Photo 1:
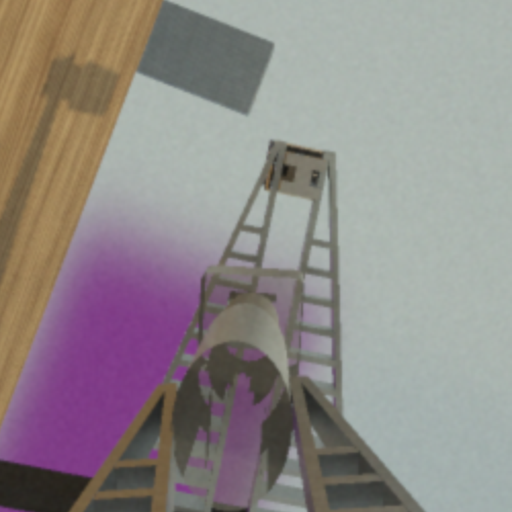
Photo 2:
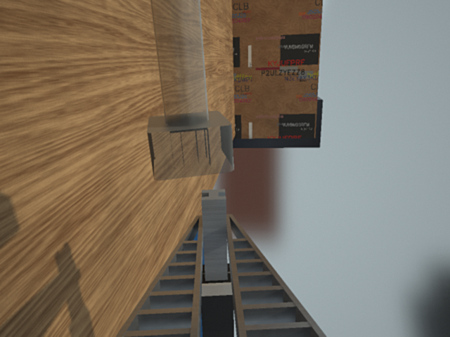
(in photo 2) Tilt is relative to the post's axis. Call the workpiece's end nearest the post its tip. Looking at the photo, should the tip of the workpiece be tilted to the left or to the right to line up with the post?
To the left.
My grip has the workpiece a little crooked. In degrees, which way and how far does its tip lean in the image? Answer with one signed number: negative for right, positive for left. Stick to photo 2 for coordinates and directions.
-2°
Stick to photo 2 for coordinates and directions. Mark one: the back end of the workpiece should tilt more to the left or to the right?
right
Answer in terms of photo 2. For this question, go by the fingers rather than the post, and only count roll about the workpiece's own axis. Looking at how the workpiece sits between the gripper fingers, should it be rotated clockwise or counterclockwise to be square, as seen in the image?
Counterclockwise
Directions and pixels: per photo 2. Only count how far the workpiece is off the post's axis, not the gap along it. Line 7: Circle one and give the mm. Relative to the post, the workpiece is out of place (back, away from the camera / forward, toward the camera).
Forward, toward the camera, 29.9 mm
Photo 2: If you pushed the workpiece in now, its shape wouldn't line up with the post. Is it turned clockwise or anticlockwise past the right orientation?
It's turned anticlockwise past it.
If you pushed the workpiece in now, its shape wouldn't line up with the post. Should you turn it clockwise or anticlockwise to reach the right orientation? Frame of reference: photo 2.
Turn it clockwise.
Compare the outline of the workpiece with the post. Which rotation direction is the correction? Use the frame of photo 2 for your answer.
Clockwise
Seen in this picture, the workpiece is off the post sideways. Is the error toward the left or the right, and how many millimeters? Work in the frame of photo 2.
Toward the left, 6.8 mm
